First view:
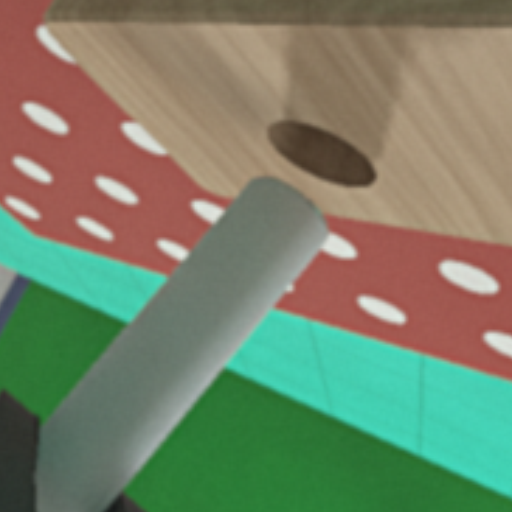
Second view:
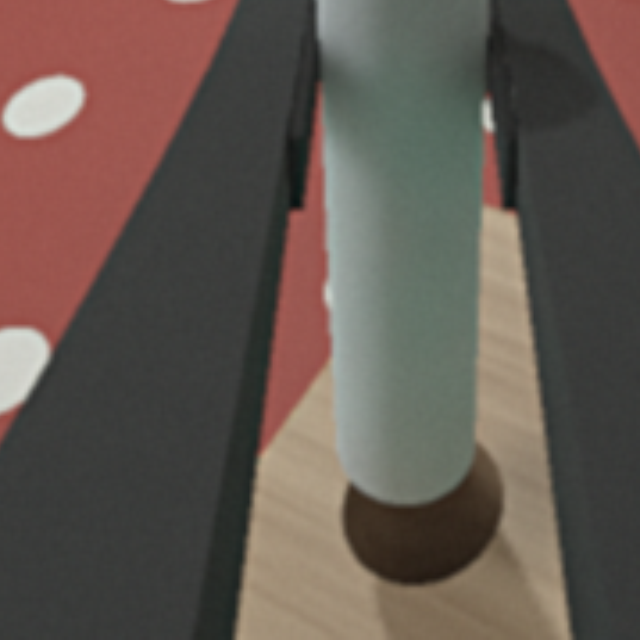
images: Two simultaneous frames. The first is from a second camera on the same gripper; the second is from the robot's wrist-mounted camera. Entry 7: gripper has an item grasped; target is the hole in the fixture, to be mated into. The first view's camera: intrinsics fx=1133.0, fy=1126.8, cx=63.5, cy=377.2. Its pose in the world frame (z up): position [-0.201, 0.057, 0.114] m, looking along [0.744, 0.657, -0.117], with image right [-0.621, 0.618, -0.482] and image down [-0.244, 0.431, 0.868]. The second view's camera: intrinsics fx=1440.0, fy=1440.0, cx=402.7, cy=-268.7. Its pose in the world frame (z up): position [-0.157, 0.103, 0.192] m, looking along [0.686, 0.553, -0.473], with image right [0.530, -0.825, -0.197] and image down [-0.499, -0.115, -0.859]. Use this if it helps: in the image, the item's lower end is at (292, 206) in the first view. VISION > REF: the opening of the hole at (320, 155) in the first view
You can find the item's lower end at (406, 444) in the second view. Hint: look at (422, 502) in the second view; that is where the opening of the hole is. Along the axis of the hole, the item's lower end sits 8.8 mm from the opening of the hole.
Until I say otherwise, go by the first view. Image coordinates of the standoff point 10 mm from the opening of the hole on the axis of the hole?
(290, 211)
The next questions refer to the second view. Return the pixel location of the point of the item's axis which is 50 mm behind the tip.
(403, 78)
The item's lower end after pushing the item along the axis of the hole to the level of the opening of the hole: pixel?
(422, 495)
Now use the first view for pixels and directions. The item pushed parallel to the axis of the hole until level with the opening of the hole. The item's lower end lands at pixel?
(318, 156)
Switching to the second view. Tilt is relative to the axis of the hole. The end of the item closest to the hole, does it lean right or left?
It leans left.
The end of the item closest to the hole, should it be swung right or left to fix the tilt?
It should be swung right.
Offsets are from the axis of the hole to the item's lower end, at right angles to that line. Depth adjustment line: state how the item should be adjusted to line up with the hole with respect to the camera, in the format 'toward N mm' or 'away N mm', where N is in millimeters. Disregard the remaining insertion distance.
toward 0.8 mm
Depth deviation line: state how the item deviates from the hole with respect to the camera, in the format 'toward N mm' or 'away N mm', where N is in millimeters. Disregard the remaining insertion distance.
away 0.8 mm
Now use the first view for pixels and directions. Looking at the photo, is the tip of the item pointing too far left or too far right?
It's pointing too far right.
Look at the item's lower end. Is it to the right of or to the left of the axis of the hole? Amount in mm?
left, 0.2 mm
